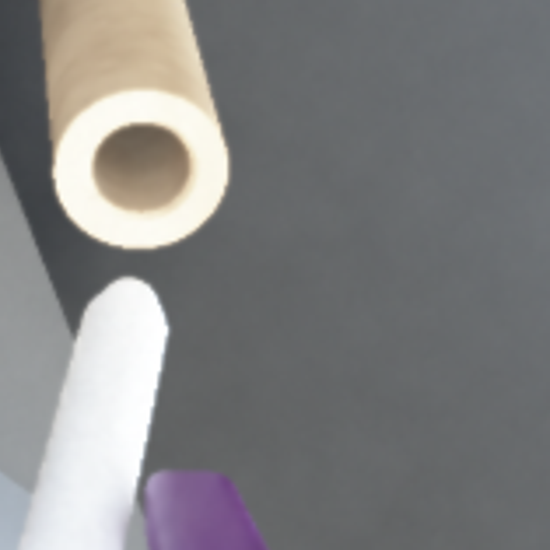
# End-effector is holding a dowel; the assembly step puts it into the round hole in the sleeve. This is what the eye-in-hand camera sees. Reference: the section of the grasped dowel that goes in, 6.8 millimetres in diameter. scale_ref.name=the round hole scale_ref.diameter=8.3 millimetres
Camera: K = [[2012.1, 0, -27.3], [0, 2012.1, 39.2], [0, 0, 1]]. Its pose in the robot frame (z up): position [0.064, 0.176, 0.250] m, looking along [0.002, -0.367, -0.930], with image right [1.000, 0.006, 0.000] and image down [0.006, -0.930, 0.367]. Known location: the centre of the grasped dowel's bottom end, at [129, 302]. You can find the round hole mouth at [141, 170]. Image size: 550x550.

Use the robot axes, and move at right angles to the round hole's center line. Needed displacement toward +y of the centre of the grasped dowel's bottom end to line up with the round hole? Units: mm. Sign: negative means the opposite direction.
+10.5

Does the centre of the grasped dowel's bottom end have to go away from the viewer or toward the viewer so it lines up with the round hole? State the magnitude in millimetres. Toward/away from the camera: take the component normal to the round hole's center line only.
Toward, 10.2 mm

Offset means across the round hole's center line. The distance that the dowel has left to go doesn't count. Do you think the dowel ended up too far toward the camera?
No

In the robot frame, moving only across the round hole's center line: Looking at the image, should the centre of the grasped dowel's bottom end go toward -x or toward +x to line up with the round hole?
+x

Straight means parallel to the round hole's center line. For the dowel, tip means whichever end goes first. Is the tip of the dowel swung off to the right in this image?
Yes.

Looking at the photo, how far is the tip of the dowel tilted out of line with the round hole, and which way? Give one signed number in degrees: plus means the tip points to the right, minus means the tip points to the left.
11°

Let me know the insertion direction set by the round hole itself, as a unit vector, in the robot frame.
[0.00, 0.00, -1.00]
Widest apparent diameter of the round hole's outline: 101 px
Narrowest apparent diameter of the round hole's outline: 90 px
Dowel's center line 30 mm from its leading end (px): [79, 513]
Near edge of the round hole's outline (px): [134, 125]
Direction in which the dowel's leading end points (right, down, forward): [0.19, -0.37, 0.91]
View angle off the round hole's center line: 26°
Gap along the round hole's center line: 3.2 mm
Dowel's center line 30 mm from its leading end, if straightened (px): [161, 516]
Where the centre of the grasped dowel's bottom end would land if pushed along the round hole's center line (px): [126, 283]
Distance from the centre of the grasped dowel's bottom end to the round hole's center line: 10.5 mm
